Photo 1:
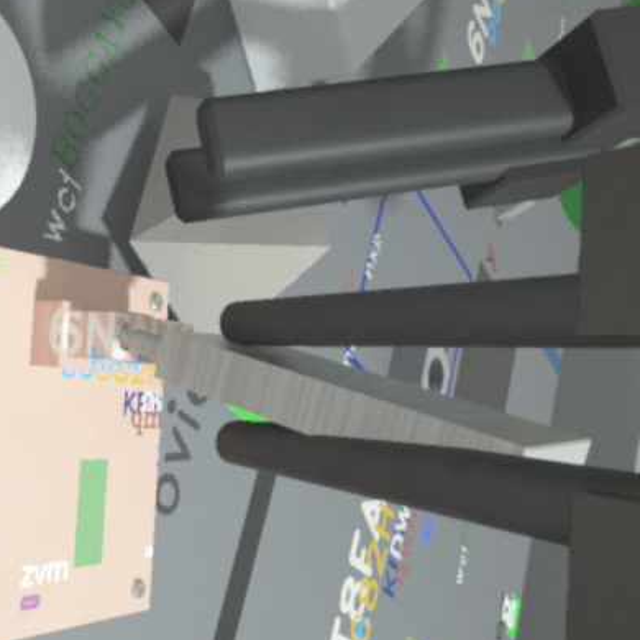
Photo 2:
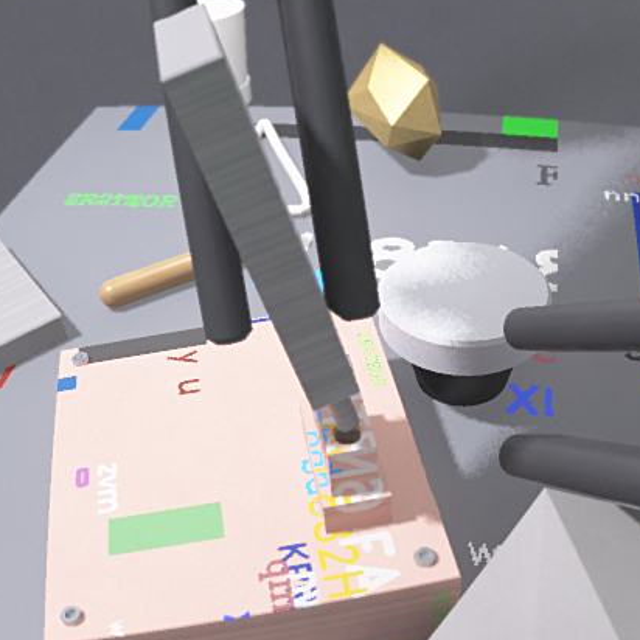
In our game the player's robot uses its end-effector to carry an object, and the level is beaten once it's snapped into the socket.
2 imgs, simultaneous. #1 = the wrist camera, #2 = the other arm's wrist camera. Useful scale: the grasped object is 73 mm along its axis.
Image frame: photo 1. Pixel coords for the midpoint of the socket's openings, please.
(155, 340)

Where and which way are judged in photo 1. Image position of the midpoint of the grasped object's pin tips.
(161, 340)

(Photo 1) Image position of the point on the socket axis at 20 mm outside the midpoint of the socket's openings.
(243, 342)

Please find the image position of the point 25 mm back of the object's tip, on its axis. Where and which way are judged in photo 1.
(267, 376)

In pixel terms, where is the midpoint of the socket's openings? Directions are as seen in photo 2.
(339, 401)

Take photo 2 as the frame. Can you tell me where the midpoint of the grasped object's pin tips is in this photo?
(338, 394)

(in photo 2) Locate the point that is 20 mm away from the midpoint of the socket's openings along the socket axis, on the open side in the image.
(332, 317)

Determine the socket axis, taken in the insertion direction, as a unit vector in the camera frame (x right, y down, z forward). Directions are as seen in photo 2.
[0.06, 0.75, 0.66]

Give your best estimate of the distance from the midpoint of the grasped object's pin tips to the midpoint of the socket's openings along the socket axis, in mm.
2

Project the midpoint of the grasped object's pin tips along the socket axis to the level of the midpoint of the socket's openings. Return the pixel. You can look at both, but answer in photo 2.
(339, 401)

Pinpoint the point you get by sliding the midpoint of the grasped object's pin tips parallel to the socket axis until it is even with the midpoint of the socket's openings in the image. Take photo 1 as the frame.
(155, 340)

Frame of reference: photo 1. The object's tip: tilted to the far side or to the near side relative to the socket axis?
far side

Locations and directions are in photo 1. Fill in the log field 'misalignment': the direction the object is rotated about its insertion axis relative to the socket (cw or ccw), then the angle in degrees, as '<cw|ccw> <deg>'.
ccw 3

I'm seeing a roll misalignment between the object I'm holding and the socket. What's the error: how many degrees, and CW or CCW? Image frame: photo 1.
3° CCW

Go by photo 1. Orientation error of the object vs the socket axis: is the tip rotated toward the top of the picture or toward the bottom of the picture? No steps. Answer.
up

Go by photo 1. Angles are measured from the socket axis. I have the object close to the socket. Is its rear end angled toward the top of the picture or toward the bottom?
Bottom
